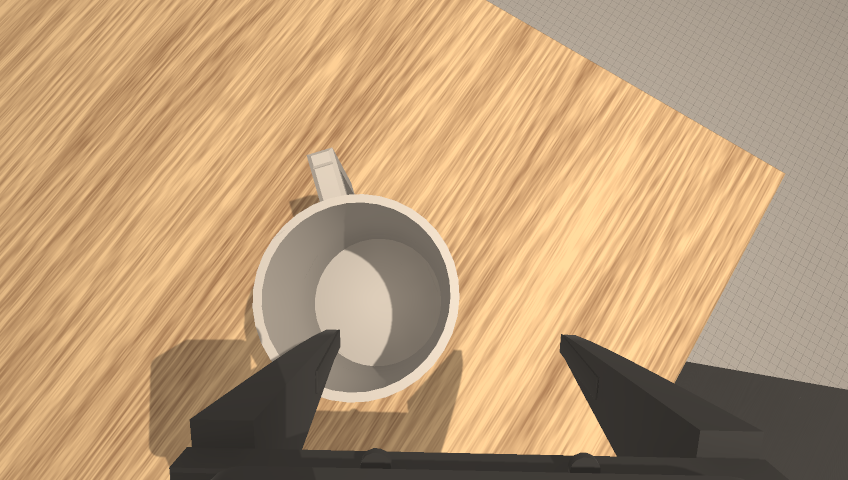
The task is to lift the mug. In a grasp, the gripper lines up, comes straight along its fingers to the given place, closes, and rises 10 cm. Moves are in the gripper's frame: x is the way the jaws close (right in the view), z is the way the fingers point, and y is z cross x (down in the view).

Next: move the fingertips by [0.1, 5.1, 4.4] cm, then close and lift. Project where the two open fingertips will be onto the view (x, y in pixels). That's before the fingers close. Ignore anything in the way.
[362, 401] and [523, 404]

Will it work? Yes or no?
No

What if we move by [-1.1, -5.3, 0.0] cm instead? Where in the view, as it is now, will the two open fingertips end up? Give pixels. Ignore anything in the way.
[305, 184] and [539, 189]

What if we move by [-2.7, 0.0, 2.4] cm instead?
[287, 313] and [475, 317]
